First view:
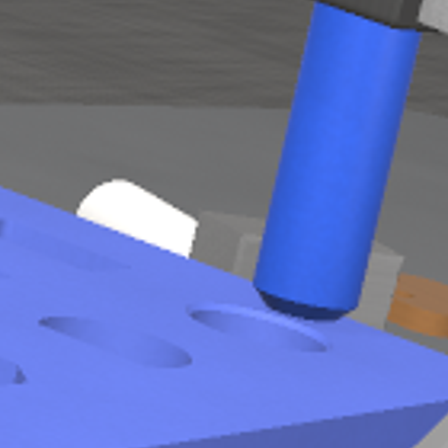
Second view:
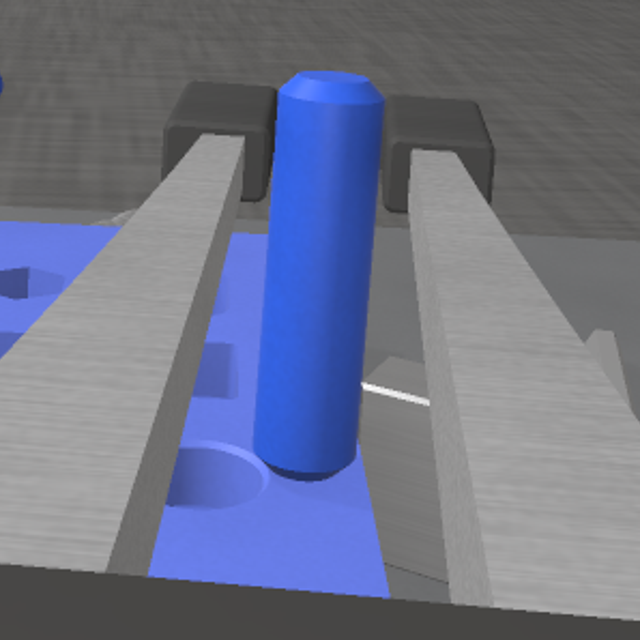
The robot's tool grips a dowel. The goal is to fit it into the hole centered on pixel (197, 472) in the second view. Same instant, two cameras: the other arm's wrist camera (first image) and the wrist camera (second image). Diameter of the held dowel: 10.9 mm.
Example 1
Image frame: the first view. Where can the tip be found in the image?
(301, 312)

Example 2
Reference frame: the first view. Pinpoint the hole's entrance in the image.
(259, 327)

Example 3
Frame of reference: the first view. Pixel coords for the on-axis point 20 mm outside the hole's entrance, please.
(311, 128)

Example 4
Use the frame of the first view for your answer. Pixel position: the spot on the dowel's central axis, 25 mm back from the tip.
(357, 67)

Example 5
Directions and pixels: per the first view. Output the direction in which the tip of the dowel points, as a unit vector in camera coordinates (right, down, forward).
[-0.21, 0.94, 0.27]

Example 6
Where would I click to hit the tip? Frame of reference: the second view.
(302, 466)

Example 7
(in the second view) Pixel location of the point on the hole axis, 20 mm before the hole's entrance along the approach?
(208, 287)

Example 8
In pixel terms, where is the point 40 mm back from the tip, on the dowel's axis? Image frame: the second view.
(332, 90)

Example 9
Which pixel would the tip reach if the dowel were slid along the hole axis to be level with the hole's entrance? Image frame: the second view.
(302, 469)

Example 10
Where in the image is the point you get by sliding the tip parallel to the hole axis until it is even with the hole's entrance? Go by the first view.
(300, 315)

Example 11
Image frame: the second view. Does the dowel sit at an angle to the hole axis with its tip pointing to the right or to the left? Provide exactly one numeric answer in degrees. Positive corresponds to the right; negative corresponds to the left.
-1

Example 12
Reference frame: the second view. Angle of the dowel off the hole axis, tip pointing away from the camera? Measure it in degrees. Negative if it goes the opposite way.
-3

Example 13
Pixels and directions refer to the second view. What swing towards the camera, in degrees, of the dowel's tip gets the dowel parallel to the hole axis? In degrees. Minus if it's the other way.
-3

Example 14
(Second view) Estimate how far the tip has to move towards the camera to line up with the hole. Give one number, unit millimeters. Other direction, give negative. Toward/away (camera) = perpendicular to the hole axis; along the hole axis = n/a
2.4

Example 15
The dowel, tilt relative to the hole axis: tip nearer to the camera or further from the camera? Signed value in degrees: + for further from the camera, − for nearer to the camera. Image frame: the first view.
-2

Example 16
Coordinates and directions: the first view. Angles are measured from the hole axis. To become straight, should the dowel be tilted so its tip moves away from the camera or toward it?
It should be tilted so its tip moves away from the camera.
